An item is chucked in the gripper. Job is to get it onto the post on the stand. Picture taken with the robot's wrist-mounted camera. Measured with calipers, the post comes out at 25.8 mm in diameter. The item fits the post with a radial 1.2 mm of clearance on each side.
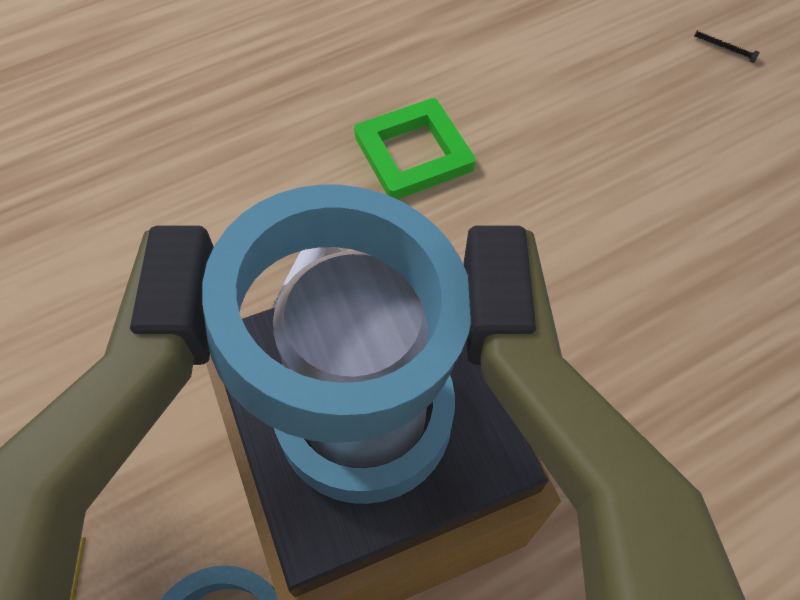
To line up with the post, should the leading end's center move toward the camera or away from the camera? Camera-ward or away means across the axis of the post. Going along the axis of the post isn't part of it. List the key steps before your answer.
Leading end at (335,324), post at (353,312)
Gap along the axis ≈ 4.3 mm
Pushed straight on, it lands at (337,337)
Its miss has a component of 22.4 px toward the camera
Scale that way ≈ 5.71 px/mm
Offset = 22.4 / 5.71 = 3.9 mm
Answer: away

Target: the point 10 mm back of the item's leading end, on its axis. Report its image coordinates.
(341,289)

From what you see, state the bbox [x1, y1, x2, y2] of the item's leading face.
[208, 225, 456, 443]

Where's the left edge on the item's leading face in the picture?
(207,332)

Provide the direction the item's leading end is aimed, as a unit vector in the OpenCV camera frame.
[-0.16, 0.52, 0.84]

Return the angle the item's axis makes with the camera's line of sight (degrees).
30 deg
